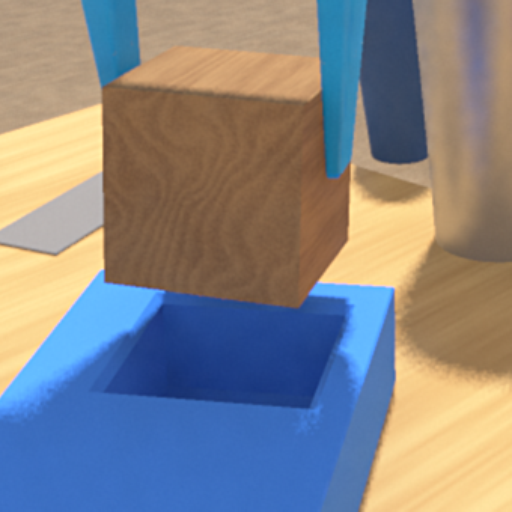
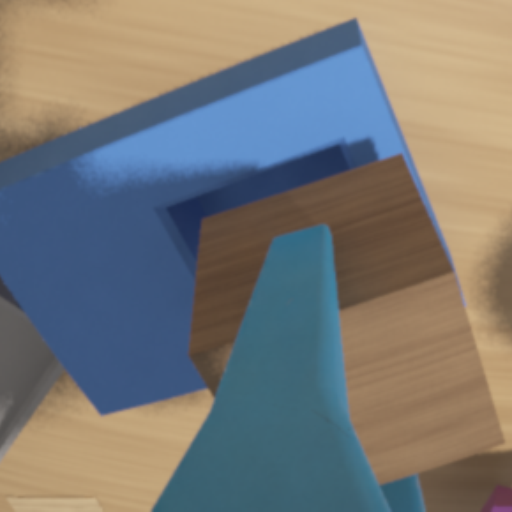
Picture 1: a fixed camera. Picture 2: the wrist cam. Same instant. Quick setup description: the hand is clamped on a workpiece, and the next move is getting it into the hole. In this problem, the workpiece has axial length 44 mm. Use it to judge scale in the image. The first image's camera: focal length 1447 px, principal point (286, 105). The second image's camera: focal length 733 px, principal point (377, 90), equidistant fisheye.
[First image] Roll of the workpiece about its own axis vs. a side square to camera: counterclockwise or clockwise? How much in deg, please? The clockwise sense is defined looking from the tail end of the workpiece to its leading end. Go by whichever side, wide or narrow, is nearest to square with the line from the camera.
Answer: clockwise, 18°
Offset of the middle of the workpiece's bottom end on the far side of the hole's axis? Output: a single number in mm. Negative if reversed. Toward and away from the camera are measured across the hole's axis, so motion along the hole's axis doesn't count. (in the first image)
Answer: 13
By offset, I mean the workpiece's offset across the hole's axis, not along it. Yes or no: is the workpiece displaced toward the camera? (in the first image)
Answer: No
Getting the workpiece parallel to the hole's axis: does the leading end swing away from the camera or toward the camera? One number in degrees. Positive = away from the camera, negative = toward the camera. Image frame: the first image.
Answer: 3
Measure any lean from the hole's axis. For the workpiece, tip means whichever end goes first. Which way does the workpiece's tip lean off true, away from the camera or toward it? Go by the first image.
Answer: Toward
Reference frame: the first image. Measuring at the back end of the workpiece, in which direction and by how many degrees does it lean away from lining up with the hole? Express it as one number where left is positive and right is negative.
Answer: -3°
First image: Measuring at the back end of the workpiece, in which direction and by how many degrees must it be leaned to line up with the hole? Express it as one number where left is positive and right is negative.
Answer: +3°
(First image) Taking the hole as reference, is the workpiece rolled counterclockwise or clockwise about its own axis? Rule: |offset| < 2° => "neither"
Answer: clockwise
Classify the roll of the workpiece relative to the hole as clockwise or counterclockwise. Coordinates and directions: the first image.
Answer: clockwise
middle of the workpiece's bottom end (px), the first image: (231, 261)
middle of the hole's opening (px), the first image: (228, 345)
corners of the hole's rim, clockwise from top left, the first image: (161, 296), (345, 307), (307, 403), (100, 387)
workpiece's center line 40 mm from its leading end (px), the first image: (233, 91)
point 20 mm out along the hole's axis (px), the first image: (224, 264)
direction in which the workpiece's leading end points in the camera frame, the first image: [-0.02, 0.97, 0.25]
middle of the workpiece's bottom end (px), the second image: (333, 268)
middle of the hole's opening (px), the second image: (287, 257)
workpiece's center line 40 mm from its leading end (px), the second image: (357, 392)
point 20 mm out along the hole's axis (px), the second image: (284, 305)
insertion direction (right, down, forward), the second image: [-0.07, -0.33, 0.94]
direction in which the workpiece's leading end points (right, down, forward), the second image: [-0.15, -0.34, 0.93]
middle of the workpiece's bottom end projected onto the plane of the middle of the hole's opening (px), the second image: (332, 234)
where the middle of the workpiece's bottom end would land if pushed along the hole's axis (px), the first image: (234, 320)
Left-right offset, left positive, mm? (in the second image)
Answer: -11 mm
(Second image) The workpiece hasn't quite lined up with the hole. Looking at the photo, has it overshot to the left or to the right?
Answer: It has overshot to the right.
